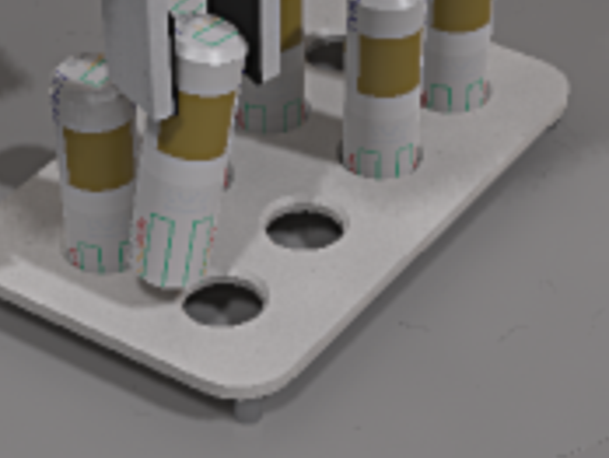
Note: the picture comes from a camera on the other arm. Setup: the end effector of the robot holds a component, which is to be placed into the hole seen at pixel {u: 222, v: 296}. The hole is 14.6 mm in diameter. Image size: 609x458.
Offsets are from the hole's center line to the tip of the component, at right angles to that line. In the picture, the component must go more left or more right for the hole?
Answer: More right
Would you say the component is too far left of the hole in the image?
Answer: Yes
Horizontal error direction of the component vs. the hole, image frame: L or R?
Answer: L
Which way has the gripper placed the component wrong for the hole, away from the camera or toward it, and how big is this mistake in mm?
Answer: Away from the camera, 1.9 mm.
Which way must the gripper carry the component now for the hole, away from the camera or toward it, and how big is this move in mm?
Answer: Toward the camera, 1.9 mm.
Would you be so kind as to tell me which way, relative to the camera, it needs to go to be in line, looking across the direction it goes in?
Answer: Toward the camera
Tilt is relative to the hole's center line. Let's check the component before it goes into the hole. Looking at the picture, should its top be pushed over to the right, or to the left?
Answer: Left
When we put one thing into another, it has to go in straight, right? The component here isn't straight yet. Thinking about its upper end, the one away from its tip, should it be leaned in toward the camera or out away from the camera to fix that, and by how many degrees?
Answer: In toward the camera, 3 degrees.
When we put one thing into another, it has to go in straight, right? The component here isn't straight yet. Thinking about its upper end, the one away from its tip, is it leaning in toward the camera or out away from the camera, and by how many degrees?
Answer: Out away from the camera, 3 degrees.
